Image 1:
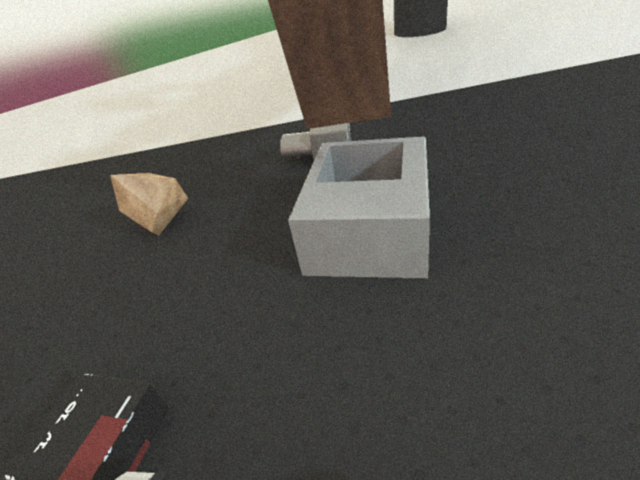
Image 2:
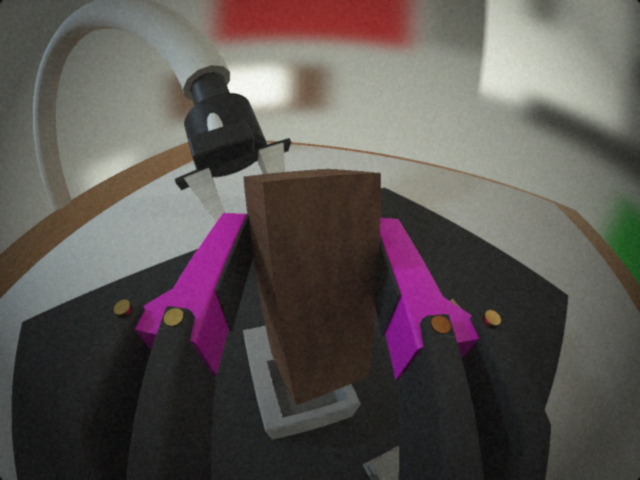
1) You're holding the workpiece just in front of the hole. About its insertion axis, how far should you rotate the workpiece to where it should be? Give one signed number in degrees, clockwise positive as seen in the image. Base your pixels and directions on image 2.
+6°
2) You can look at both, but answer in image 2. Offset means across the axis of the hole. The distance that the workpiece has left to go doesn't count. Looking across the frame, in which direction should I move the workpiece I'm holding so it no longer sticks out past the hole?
To the left.
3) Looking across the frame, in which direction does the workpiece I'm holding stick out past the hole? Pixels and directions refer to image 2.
To the right.
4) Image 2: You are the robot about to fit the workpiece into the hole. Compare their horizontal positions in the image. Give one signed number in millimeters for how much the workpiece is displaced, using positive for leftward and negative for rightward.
-5.4 mm
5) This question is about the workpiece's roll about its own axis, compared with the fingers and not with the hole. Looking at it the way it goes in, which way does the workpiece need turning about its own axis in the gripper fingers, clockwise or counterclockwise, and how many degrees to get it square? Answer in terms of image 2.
24° clockwise
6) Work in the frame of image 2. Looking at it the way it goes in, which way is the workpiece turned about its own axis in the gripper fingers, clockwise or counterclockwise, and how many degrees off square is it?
24° counterclockwise
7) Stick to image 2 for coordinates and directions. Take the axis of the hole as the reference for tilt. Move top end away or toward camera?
toward
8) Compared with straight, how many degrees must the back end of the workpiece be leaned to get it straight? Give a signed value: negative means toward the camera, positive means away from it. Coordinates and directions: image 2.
-16°
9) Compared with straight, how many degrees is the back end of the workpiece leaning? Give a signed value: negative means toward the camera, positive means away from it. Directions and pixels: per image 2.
+16°
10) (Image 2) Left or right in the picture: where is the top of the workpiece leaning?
Left
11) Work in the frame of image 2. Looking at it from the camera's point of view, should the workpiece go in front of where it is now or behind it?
behind
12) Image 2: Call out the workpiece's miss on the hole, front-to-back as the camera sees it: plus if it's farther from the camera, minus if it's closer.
-3.1 mm
